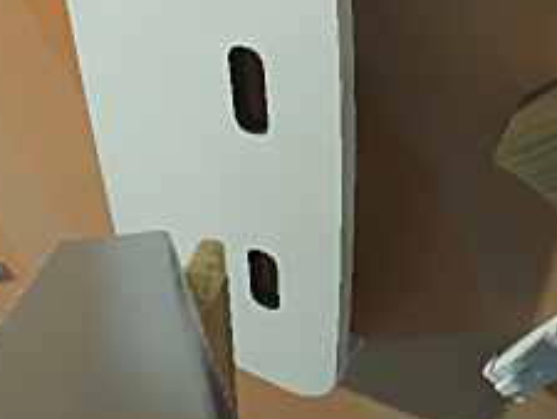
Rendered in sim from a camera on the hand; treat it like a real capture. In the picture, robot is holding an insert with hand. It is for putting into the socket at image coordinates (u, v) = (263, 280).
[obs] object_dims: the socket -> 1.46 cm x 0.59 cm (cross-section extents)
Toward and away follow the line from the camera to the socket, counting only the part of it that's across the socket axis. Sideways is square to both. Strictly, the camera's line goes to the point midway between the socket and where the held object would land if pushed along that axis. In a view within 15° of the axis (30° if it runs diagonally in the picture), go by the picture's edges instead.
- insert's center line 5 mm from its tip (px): [203, 289]
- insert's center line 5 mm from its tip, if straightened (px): [194, 287]
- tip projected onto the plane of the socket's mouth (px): [262, 221]
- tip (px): [214, 268]
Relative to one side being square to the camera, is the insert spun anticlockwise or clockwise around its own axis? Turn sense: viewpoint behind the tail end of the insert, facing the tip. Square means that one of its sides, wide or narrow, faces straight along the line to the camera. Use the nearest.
anticlockwise
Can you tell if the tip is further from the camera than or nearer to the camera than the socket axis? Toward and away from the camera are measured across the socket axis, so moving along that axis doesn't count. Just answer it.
nearer
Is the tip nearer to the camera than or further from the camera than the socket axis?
nearer
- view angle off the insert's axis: 46.1°
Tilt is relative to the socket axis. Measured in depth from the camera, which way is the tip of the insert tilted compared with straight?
Away from the camera
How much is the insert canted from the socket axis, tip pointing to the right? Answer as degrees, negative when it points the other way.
-15.0
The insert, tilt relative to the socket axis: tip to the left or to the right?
left
